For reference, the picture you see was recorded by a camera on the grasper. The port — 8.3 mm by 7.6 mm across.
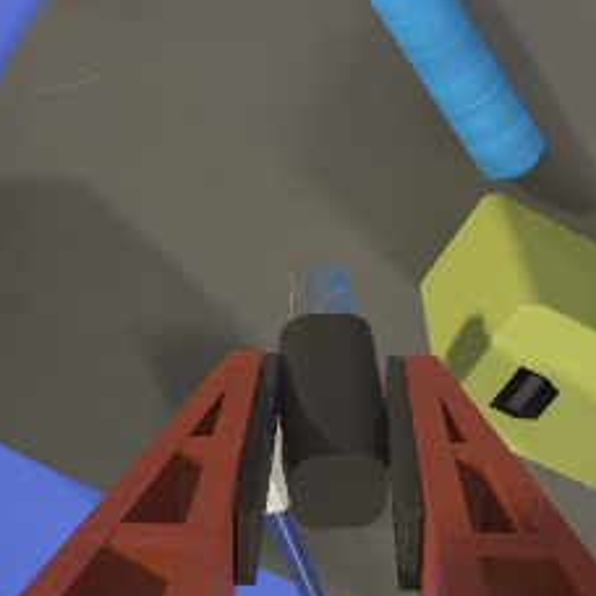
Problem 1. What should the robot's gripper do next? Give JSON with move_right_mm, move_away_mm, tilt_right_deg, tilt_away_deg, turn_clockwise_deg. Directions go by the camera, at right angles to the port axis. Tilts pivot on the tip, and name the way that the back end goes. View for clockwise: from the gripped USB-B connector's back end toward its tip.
{"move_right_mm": 25.3, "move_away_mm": 26.5, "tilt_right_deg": -3, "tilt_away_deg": -3, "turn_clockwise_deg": 29}

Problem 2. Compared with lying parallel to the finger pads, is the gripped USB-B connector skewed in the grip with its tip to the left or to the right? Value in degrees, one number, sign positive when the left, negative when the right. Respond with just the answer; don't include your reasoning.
5
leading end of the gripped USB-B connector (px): (318, 289)
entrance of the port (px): (526, 396)
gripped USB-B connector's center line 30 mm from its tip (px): (337, 469)
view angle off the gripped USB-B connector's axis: 36 degrees
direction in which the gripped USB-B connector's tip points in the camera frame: [-0.08, -0.46, 0.88]
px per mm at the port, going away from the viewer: 5.5
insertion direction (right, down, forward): [-0.01, -0.43, 0.90]
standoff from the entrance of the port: 5.0 mm
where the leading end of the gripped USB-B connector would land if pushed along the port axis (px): (319, 268)
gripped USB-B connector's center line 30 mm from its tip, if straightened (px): (316, 461)
